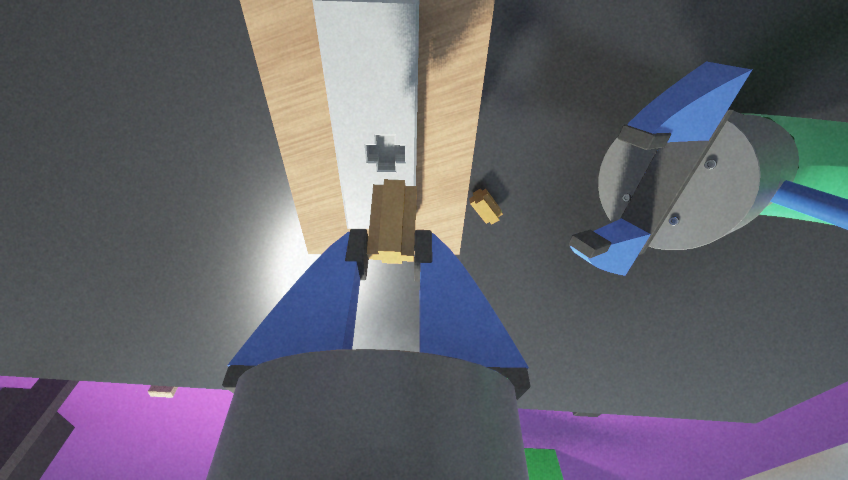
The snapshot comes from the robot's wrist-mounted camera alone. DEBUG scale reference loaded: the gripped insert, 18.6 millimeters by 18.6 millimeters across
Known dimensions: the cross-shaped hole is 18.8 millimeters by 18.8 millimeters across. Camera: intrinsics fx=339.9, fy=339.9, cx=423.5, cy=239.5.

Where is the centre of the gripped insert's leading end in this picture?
[395, 189]

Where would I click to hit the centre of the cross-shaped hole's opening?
[385, 154]

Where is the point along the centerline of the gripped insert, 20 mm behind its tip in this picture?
[392, 233]

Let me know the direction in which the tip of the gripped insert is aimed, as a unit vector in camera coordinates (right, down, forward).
[0.04, -0.95, 0.31]

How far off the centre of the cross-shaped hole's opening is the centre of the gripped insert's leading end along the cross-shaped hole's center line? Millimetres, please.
29.4 mm

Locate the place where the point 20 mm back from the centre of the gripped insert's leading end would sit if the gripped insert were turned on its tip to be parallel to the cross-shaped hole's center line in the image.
[394, 218]

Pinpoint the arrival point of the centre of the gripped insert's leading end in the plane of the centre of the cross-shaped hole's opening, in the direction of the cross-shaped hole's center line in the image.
[397, 157]

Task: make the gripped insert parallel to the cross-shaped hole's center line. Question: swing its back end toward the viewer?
yes

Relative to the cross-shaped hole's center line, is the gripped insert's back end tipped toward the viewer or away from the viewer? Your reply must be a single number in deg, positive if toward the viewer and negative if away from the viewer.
-31

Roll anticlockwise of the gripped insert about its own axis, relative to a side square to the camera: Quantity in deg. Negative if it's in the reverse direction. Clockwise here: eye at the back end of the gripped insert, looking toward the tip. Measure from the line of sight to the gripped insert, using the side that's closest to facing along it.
5

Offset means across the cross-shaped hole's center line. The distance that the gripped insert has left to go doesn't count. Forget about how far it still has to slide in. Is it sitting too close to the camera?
No
